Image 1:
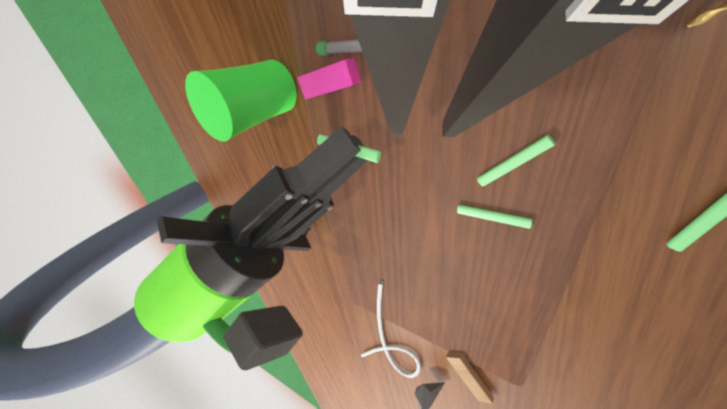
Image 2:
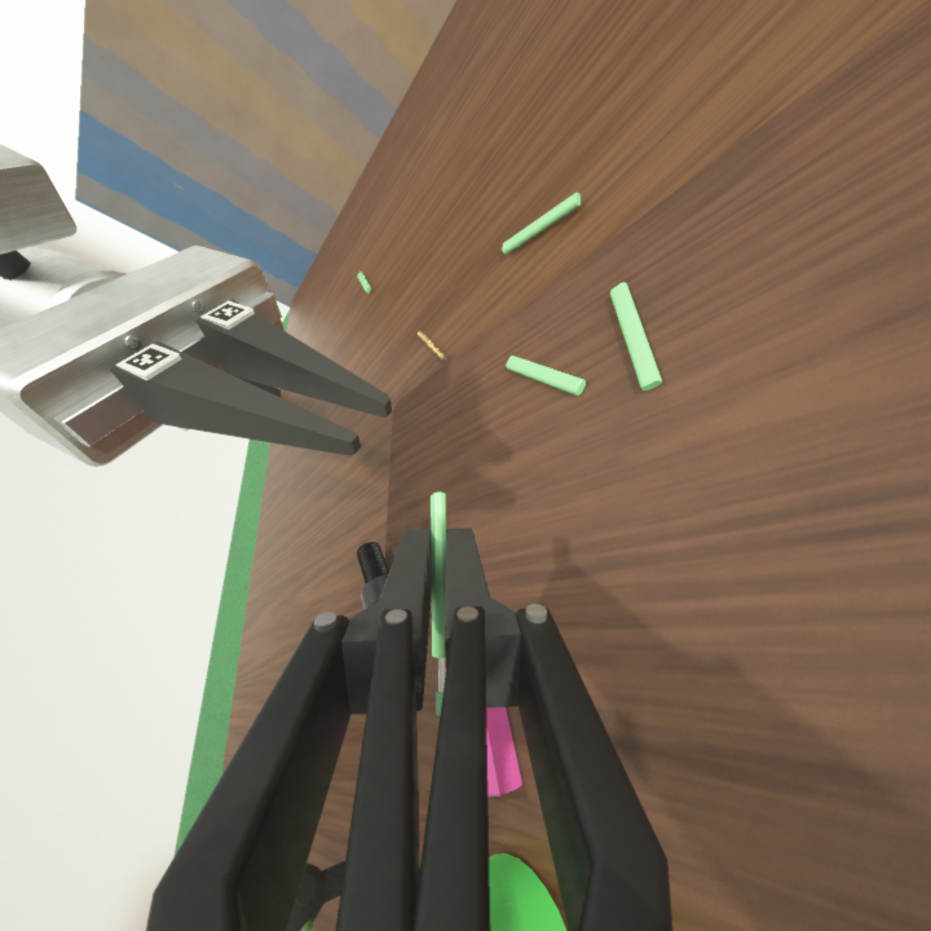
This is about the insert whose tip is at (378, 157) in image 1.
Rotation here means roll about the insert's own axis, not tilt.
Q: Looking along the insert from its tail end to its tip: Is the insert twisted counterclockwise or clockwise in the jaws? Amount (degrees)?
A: 18° clockwise

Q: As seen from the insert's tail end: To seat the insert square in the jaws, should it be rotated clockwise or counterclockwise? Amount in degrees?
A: 18° counterclockwise

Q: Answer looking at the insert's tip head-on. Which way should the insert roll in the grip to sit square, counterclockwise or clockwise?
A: clockwise

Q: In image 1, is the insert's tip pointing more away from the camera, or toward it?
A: toward
